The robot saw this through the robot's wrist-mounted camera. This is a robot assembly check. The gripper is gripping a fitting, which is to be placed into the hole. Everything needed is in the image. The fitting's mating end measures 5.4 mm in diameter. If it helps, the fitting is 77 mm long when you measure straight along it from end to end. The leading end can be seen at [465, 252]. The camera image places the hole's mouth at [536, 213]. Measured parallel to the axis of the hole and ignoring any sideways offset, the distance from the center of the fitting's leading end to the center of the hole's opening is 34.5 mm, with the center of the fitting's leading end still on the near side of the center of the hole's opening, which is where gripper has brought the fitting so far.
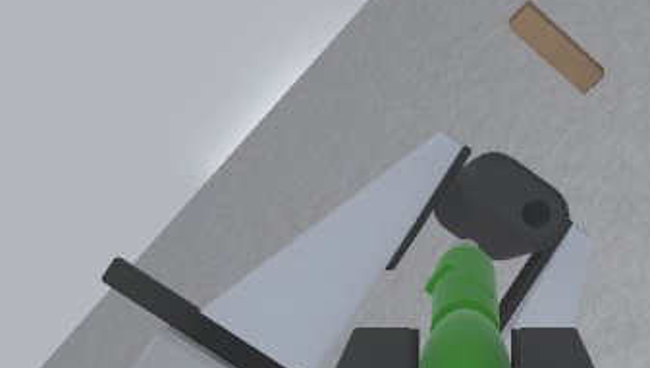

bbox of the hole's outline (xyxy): [522, 199, 550, 228]
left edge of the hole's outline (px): [522, 213]
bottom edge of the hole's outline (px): [536, 228]
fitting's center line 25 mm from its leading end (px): [465, 298]
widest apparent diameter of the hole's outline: 30 px
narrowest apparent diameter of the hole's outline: 28 px
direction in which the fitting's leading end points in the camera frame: [0.00, -0.38, 0.92]
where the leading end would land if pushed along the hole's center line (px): [429, 265]
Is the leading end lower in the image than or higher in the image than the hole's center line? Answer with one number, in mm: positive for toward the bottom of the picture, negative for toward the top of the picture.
11.1
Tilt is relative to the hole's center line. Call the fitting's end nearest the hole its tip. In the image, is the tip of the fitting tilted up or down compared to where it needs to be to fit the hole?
up
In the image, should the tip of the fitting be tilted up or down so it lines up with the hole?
down
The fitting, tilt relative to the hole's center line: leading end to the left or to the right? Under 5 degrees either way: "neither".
right
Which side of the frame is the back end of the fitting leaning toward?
Left
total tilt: 23.9 degrees
